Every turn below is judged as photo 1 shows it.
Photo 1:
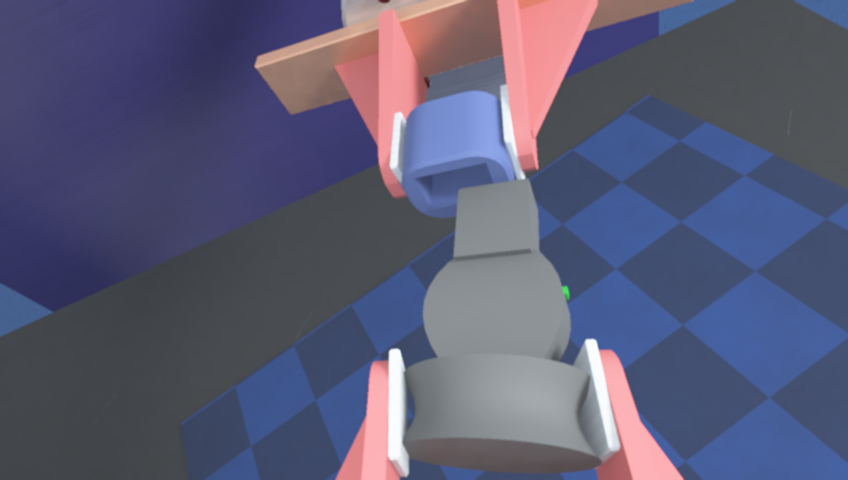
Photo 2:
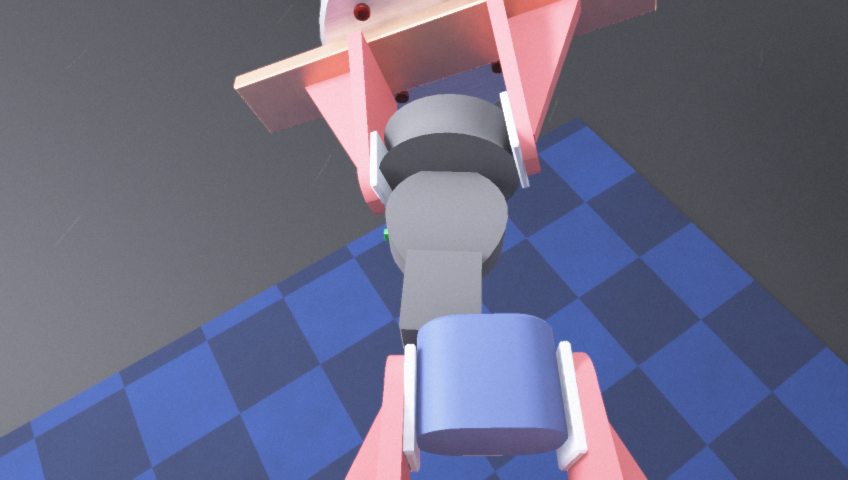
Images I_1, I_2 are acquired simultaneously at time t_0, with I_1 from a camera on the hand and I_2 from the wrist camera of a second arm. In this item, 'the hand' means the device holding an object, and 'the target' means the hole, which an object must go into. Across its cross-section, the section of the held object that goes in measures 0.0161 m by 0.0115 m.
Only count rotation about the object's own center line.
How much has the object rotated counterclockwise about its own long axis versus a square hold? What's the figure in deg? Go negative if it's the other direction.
16.7
